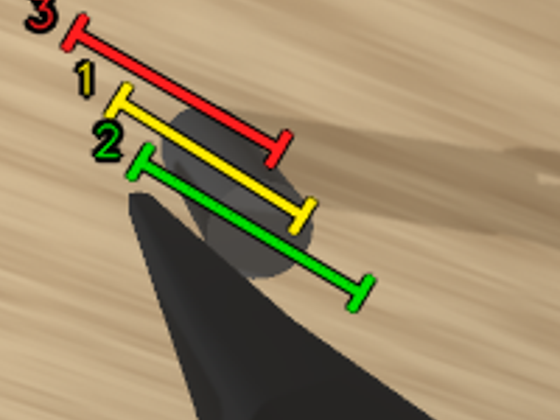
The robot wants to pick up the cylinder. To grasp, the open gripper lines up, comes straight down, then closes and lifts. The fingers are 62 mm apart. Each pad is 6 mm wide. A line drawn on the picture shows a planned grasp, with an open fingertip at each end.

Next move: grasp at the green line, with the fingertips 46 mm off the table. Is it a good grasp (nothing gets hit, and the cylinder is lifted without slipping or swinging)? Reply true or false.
true
